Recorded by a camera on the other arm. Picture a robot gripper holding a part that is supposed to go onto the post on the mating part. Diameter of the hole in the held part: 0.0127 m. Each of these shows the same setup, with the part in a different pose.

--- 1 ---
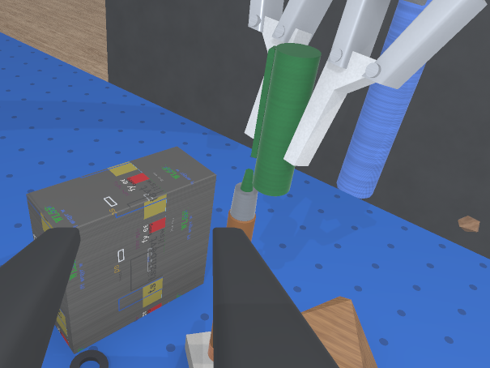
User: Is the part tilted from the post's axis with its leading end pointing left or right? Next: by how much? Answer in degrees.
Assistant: 0.0°
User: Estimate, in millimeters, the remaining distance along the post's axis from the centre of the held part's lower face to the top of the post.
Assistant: 0.6 mm

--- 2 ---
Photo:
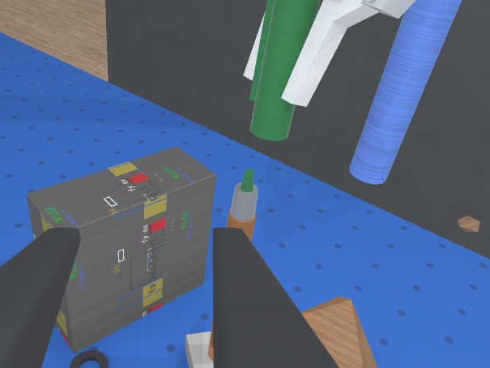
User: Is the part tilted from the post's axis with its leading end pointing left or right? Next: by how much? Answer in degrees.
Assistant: Left, 1.5°
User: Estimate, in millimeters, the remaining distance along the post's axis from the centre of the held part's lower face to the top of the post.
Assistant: 20.9 mm
